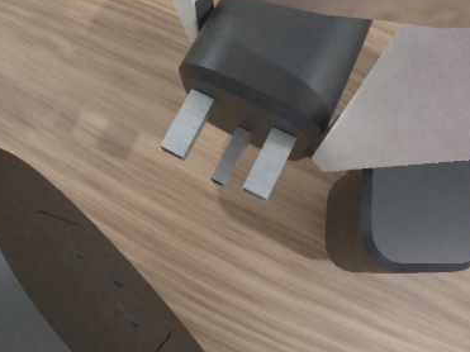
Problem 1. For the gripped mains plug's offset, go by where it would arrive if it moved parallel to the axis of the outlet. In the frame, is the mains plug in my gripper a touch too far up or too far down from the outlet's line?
up
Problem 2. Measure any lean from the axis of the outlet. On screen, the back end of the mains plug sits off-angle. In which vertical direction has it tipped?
Up
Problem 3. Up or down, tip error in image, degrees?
Down 21°
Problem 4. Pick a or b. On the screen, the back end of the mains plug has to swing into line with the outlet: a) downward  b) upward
a
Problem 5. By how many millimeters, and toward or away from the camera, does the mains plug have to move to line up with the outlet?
6.0 mm away from the camera.
